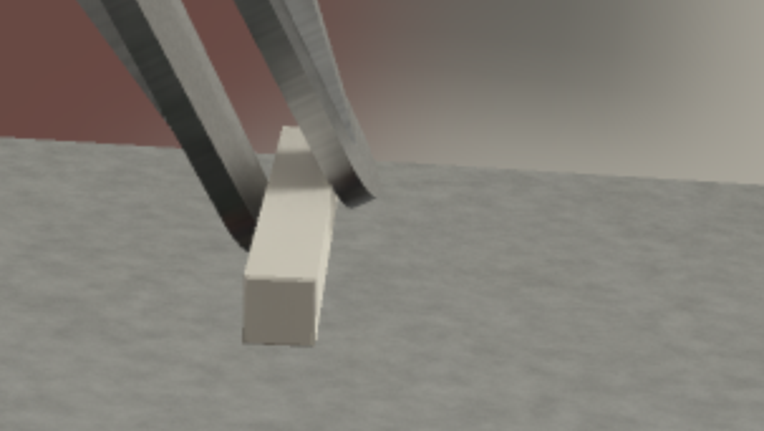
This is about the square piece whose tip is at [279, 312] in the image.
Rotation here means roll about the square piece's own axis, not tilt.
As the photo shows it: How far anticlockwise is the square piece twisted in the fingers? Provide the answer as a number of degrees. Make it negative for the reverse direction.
-28

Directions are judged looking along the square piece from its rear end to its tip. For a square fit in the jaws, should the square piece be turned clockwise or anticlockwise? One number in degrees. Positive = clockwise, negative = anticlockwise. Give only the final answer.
28
